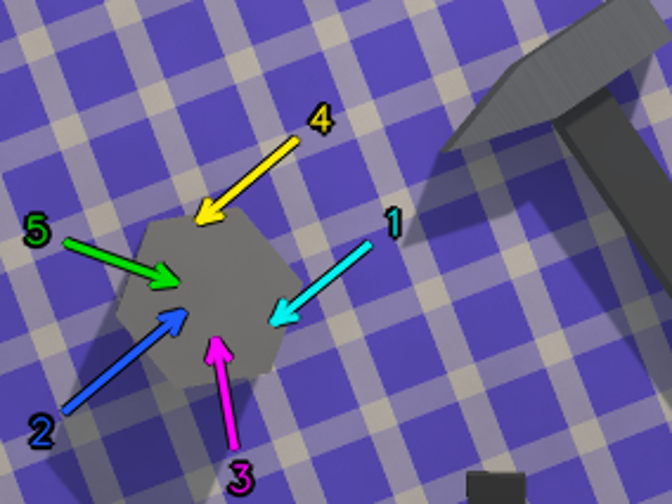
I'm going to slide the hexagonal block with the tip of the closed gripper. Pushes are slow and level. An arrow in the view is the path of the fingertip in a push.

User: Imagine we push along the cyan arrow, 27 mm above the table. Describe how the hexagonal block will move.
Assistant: It slides, and turns clockwise by about 25° (seen from above).
